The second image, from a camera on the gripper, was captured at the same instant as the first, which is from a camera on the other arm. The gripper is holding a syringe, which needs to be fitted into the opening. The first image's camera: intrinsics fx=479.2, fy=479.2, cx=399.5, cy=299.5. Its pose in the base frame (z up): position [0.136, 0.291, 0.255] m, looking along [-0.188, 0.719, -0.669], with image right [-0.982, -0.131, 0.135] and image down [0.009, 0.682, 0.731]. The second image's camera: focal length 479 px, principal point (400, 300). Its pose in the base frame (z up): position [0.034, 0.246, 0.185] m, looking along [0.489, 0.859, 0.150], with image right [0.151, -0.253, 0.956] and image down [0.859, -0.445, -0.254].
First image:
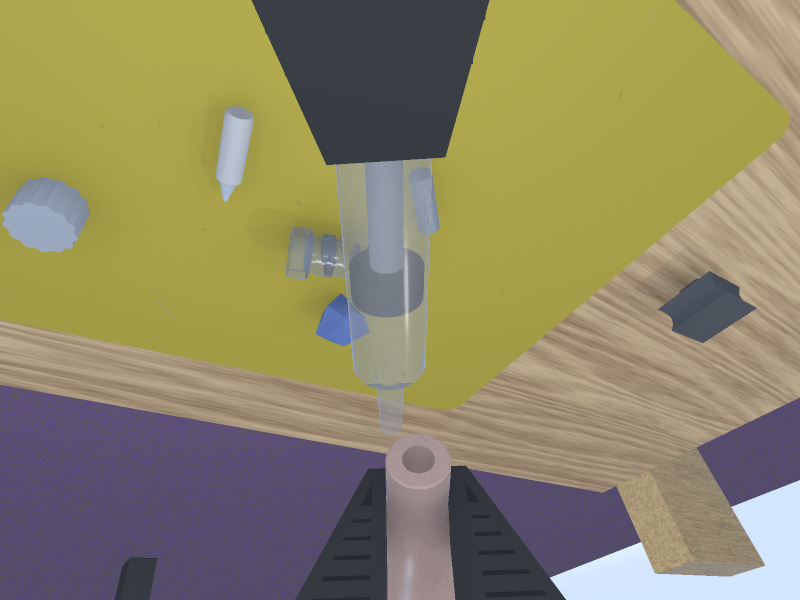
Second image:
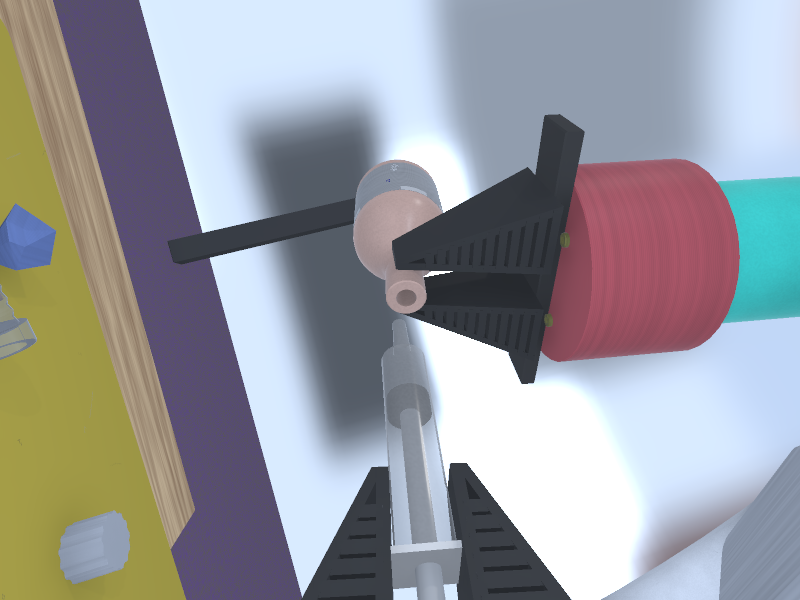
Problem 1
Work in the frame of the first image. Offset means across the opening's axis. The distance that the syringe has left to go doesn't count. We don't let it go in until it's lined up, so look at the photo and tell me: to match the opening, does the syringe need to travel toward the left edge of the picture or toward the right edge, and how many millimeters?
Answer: Toward the right edge, 5.8 mm
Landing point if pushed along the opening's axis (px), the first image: (391, 448)

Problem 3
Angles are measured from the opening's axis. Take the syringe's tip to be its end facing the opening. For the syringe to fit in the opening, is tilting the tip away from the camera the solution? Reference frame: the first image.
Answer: No

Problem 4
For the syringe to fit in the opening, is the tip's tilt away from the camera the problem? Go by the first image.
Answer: Yes
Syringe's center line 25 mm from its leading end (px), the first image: (388, 334)
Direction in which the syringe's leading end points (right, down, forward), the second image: [-0.07, -0.58, 0.81]
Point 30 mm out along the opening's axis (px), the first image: (420, 350)

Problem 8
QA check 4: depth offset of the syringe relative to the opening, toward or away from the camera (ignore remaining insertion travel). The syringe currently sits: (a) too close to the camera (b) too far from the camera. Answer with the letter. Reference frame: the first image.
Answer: b
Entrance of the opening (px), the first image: (418, 459)
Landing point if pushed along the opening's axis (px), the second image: (398, 311)
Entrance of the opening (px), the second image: (406, 298)
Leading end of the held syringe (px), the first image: (391, 426)
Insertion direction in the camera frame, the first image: [0.01, 0.83, 0.56]
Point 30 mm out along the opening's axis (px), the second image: (411, 357)
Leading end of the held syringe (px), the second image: (399, 324)
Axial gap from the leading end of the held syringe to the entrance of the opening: 7.1 mm

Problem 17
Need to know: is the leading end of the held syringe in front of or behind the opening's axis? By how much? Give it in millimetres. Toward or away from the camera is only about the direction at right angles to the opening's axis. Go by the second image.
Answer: 5.5 mm behind

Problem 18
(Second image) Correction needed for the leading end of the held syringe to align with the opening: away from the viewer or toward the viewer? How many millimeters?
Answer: 5.5 mm toward

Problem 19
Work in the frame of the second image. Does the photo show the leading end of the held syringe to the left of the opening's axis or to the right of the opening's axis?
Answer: Left

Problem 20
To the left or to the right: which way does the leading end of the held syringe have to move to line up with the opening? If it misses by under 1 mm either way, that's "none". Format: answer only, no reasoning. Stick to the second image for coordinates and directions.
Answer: Right
